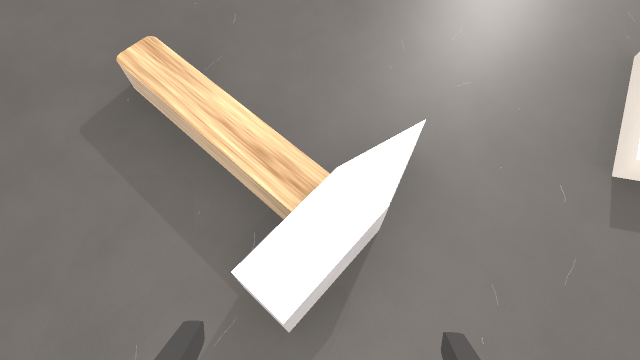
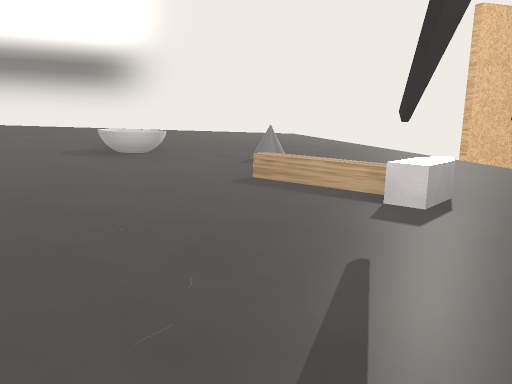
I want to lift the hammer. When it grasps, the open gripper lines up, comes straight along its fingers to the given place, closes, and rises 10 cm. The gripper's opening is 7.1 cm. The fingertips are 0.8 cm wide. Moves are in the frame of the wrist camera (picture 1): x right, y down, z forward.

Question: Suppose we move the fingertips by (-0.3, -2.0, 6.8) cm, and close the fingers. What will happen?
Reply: It's held firmly, and lifts cleanly.

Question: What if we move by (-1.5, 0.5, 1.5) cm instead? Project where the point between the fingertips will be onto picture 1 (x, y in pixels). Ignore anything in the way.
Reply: (277, 332)
